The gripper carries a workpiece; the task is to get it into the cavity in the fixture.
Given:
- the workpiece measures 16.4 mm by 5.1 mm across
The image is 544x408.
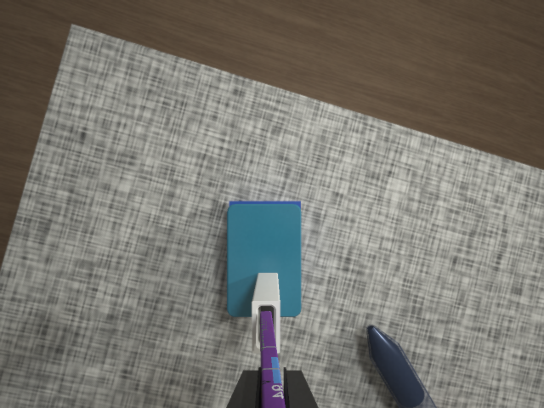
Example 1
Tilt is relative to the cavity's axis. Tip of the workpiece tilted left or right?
Left
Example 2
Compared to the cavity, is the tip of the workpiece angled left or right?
Left.
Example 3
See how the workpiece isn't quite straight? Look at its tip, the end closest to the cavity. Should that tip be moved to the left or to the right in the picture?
Right
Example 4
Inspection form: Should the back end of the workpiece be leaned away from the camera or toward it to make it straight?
The back end should be leaned 5° away from the camera.
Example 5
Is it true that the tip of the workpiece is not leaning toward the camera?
Yes
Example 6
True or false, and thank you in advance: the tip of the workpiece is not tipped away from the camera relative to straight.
False
